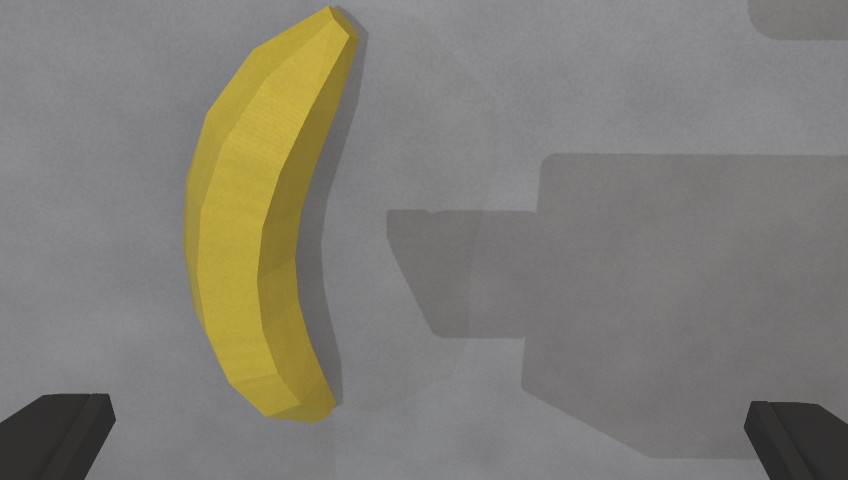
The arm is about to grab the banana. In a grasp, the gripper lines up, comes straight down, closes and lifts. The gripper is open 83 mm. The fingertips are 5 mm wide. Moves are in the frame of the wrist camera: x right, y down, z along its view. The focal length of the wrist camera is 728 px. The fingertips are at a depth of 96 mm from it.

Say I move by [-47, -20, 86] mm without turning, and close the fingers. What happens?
It's held firmly, and lifts cleanly.

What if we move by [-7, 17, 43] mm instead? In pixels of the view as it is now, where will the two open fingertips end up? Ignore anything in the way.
[171, 443] and [607, 448]

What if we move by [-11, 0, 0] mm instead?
[34, 404] and [664, 412]
